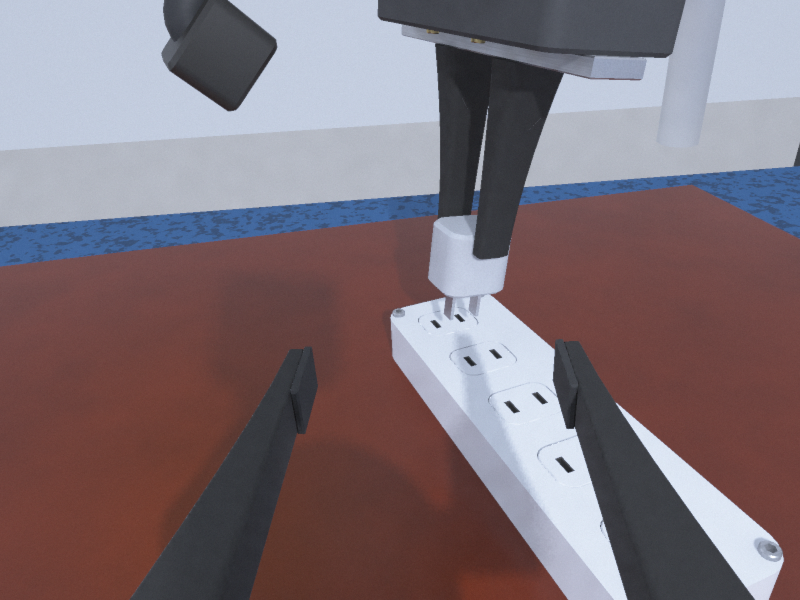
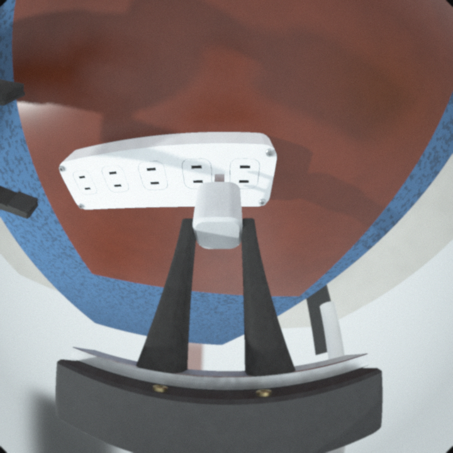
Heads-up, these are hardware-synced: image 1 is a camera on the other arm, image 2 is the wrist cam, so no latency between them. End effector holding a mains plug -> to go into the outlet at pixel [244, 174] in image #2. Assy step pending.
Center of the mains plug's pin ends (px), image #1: (460, 315)
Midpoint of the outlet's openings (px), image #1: (447, 321)
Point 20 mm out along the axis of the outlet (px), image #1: (447, 284)
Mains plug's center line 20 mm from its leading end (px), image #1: (466, 275)
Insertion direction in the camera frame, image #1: [0.04, 0.87, 0.49]
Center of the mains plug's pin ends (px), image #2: (220, 181)
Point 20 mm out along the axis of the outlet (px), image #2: (246, 190)
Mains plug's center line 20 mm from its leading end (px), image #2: (219, 203)
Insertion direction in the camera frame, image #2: [0.00, -0.74, 0.67]
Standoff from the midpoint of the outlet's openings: 12.7 mm
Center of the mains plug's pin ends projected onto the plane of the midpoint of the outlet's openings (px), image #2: (220, 171)
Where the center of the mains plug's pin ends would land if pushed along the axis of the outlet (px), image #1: (460, 339)
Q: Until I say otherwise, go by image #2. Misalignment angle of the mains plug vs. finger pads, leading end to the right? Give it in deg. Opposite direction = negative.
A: 0
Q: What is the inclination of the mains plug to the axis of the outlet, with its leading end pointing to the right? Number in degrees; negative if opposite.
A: 1
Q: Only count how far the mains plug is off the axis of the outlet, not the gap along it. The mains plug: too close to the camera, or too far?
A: Too close
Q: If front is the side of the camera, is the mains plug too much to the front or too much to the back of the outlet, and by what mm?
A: Too much to the front, 3.1 mm.
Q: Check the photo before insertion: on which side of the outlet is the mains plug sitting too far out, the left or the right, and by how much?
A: The left, 17.1 mm
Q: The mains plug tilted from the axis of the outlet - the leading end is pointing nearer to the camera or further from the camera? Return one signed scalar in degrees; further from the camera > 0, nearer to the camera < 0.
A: -7
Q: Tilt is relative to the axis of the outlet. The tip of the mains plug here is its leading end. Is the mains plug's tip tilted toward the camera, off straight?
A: Yes.
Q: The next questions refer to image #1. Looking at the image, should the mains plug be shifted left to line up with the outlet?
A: Yes
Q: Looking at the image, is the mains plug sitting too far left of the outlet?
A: No
